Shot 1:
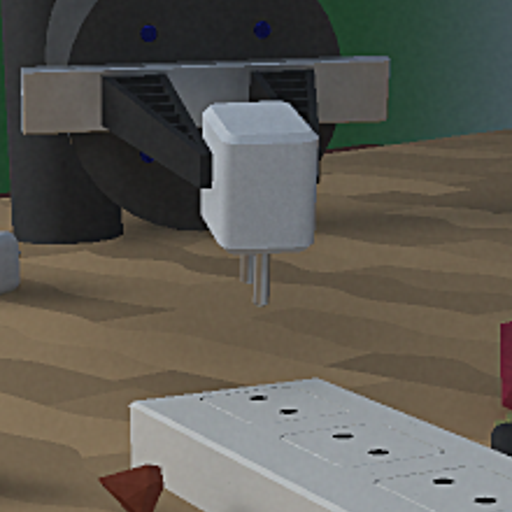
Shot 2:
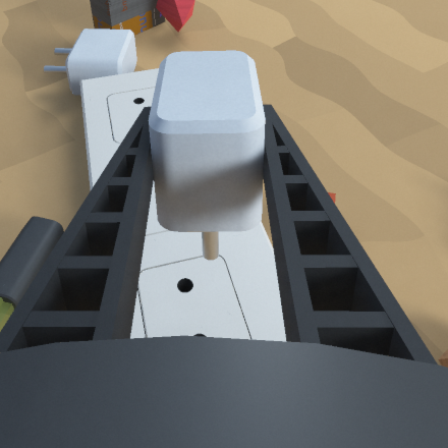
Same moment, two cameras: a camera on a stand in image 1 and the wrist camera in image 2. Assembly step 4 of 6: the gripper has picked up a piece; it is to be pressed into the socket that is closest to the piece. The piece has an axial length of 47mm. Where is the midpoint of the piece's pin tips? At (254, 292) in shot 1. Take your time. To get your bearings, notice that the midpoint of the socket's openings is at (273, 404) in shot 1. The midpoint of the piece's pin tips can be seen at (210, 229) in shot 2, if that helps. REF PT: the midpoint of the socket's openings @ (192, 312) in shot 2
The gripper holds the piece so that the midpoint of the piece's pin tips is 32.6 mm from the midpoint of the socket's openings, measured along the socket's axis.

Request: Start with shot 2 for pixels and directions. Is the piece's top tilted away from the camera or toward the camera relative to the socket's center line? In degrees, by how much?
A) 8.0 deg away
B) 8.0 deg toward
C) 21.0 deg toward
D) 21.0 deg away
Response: A

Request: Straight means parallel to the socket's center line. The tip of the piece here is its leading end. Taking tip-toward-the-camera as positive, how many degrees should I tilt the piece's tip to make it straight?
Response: -8.0 degrees

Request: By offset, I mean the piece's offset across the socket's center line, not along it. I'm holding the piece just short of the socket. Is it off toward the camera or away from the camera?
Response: It's off away from the camera.

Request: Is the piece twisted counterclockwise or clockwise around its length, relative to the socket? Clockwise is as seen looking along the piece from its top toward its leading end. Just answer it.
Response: Clockwise

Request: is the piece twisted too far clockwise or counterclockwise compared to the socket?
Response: clockwise
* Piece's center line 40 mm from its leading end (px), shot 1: (258, 144)
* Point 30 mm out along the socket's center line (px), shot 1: (272, 297)
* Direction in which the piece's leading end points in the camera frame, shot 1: [0.01, 0.88, 0.47]
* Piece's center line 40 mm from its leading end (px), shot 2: (207, 106)
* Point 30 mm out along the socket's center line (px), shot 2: (189, 252)
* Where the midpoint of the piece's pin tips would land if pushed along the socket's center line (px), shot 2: (211, 294)
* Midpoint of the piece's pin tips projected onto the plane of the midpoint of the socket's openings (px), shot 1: (255, 410)

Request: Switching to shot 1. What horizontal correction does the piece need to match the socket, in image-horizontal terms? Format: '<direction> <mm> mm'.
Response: right 4.8 mm

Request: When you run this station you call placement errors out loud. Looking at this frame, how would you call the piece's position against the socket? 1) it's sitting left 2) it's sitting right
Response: 1
